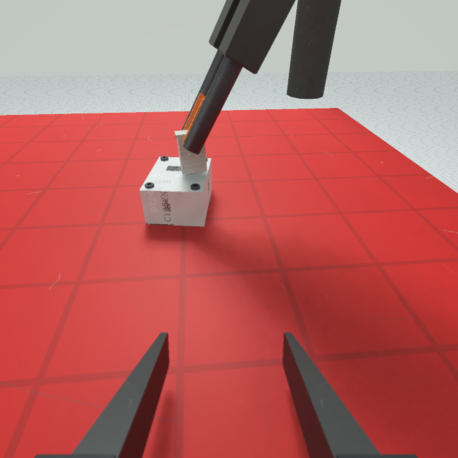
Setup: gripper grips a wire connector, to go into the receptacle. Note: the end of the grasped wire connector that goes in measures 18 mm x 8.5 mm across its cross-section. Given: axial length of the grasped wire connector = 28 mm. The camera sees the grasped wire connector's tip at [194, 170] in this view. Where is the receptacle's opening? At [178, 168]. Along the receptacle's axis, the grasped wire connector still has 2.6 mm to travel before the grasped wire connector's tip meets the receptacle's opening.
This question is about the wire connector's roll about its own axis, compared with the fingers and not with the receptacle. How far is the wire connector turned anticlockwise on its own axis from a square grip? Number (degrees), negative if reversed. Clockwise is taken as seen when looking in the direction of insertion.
2
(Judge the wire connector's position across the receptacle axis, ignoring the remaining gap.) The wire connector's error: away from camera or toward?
Toward the camera.
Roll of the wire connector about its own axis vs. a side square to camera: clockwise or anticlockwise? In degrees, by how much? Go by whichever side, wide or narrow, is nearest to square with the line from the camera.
Anticlockwise, 7°
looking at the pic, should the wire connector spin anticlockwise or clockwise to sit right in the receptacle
clockwise
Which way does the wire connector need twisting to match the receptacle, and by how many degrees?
Clockwise, 18°
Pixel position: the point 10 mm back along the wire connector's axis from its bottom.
[192, 157]
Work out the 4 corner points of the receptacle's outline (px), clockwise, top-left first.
[167, 165], [191, 166], [189, 171], [165, 170]
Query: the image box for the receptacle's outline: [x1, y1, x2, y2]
[165, 165, 191, 171]
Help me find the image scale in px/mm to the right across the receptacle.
1.3
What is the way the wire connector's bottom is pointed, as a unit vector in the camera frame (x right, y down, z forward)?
[0.05, 0.80, 0.60]
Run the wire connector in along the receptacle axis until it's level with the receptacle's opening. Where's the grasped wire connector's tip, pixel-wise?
[194, 174]
